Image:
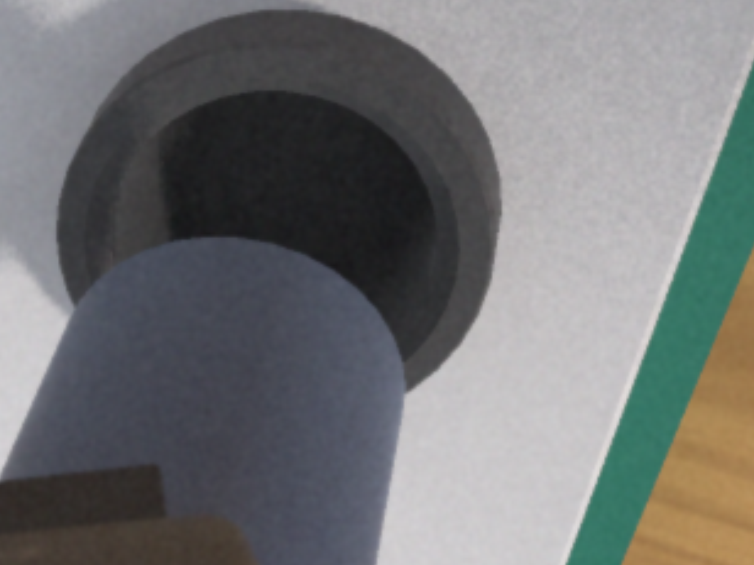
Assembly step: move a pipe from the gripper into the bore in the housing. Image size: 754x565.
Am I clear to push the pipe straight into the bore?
No. Shift the pipe 1.3 mm toward the viewer. Then slide it straight in.
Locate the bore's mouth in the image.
(263, 258)
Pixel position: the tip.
(225, 389)
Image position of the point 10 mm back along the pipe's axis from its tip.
(201, 467)
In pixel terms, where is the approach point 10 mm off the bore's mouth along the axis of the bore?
(242, 321)
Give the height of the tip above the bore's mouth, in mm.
18.0 mm
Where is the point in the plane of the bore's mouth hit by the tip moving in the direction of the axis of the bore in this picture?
(263, 271)
